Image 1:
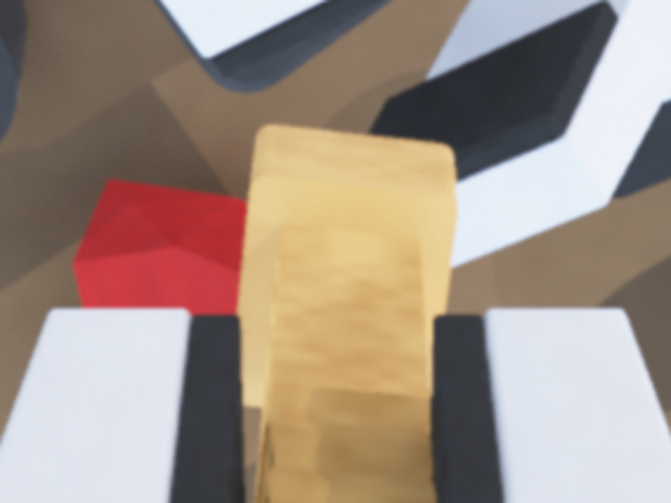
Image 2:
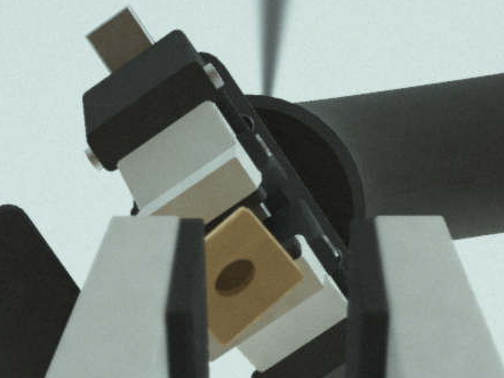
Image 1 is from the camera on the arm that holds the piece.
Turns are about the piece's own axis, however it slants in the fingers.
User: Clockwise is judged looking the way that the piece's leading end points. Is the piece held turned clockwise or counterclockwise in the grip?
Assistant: Clockwise
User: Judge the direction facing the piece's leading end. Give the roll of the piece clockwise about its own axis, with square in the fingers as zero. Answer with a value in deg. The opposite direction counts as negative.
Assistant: -7
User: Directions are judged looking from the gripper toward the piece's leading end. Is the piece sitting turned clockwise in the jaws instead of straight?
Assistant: Yes
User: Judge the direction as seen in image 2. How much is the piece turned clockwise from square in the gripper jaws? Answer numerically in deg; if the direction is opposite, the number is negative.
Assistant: -7
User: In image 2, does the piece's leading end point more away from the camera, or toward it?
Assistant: Toward
